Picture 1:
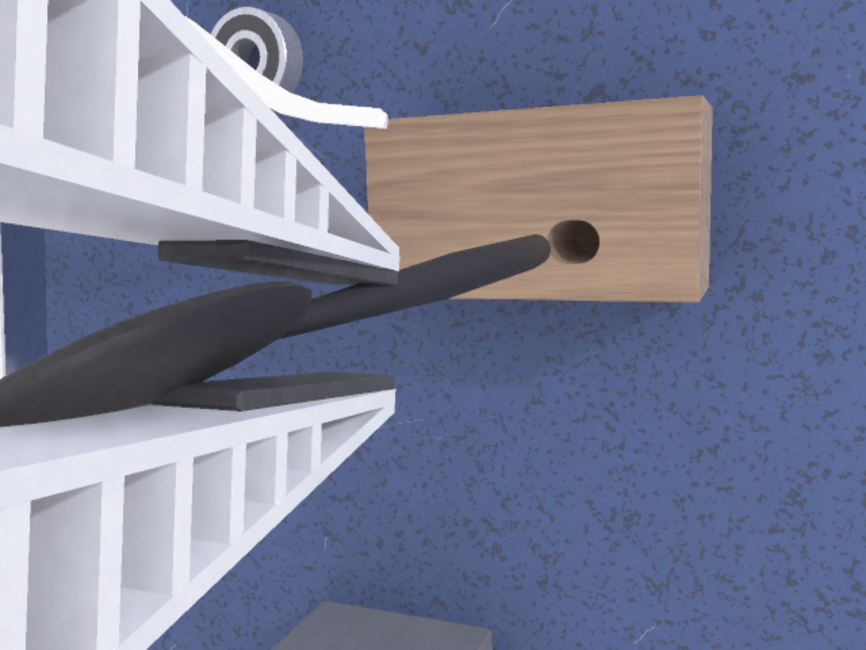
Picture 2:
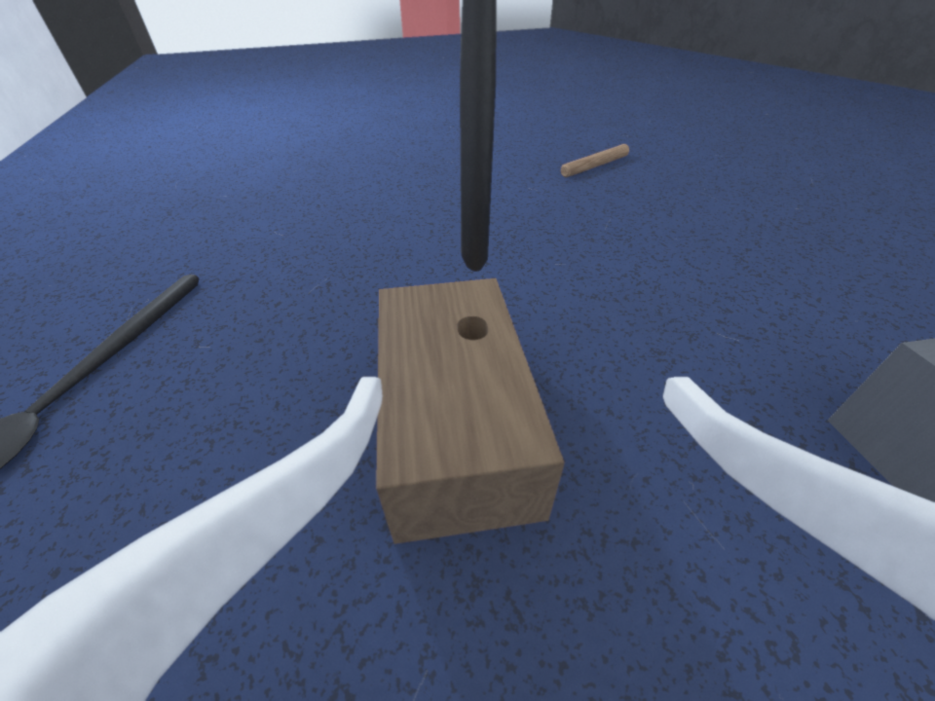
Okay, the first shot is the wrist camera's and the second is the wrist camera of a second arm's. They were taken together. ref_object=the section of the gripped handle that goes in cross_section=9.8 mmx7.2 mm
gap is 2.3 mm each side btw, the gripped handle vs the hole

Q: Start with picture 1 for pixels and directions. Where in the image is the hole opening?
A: [573, 242]
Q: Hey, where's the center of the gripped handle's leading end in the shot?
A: [536, 251]
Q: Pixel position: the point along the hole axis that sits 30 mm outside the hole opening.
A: [544, 250]
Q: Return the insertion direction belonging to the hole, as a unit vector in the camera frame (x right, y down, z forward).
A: [0.38, -0.16, 0.91]
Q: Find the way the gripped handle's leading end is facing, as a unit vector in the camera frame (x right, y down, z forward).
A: [0.41, -0.17, 0.89]
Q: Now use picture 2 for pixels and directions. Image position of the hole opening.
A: [472, 327]
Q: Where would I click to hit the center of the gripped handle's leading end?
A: [474, 266]
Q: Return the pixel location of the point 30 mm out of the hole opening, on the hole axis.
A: [472, 258]
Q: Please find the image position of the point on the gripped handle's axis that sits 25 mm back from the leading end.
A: [475, 193]
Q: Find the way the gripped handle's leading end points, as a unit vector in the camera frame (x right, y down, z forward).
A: [0.01, 0.71, 0.70]
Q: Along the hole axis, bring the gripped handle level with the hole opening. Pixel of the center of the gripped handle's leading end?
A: [474, 331]
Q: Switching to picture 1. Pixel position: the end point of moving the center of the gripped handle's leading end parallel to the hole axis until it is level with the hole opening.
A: [564, 243]
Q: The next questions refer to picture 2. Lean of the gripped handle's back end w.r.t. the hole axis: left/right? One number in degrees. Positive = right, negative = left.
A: 1
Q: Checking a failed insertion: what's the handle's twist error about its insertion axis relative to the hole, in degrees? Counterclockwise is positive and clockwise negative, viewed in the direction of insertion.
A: 30°
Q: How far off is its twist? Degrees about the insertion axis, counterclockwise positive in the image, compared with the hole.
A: +30
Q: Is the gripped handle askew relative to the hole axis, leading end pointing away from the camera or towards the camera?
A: Away
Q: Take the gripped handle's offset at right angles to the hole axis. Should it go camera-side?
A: No.
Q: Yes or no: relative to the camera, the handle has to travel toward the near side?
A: No
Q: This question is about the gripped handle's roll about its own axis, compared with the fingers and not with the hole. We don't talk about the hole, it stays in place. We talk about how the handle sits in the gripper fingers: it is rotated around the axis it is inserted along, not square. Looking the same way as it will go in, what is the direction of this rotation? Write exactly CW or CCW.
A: CCW
